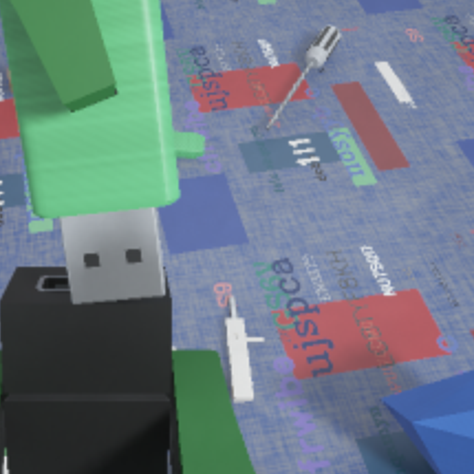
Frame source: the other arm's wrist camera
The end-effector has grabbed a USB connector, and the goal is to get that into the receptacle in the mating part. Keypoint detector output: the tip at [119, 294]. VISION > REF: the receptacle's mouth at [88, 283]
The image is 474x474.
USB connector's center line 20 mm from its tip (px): [99, 141]
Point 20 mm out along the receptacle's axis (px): [86, 140]
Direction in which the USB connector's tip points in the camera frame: [0.12, 0.96, 0.25]
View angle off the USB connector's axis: 70°
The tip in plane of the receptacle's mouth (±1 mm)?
Yes
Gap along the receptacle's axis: 0.9 mm
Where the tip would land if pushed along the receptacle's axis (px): [119, 301]
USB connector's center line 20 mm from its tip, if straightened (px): [119, 140]
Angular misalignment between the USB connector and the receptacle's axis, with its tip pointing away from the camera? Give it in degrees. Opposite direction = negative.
-1
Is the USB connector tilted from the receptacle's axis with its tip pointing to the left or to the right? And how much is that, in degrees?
Right, 7°
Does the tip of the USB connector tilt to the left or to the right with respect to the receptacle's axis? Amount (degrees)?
Right, 7°
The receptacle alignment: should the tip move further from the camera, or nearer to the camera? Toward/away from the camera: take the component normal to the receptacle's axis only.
Further
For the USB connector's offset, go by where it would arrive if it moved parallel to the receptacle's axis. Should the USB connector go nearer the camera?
No
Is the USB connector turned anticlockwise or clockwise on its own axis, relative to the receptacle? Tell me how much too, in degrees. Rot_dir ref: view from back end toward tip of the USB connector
Clockwise, 4°
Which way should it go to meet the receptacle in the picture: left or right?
Left
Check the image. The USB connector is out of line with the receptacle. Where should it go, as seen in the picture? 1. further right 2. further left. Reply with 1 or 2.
2
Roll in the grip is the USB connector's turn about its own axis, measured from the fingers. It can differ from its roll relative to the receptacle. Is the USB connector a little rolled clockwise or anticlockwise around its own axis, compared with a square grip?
Clockwise
